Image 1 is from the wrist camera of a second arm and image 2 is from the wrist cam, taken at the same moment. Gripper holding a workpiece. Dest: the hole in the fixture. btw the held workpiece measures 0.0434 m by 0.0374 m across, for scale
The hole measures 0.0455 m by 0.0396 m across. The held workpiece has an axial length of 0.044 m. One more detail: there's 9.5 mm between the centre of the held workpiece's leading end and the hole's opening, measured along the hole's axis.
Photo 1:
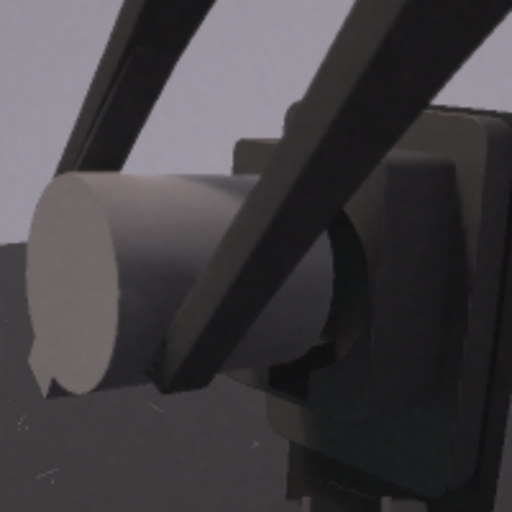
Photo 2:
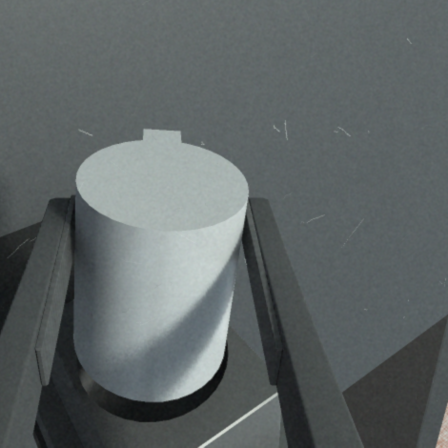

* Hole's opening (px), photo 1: (295, 277)
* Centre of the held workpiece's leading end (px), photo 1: (270, 270)
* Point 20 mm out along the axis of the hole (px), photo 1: (223, 288)
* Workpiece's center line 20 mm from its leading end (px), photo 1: (184, 275)
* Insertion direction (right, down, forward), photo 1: [0.64, -0.14, 0.75]
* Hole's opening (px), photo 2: (152, 347)
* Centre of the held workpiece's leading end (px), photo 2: (149, 332)
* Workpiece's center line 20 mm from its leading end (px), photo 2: (155, 267)
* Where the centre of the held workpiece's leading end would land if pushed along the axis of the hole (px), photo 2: (151, 359)
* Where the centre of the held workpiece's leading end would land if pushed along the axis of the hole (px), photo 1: (302, 265)
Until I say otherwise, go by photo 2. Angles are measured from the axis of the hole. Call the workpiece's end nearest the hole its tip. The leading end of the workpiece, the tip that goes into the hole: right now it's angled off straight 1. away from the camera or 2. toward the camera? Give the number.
2
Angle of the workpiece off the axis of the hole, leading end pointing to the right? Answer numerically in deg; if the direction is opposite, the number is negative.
-7
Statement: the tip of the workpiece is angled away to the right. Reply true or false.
false
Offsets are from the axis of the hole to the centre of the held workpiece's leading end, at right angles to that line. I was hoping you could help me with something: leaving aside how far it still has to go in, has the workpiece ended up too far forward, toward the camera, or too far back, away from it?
forward
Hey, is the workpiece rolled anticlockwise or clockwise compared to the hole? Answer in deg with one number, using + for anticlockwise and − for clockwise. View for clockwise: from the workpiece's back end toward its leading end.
-32
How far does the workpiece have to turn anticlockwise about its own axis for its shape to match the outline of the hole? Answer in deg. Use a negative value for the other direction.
32
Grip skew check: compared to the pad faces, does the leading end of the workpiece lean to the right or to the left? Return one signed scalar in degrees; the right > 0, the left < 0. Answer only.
-4
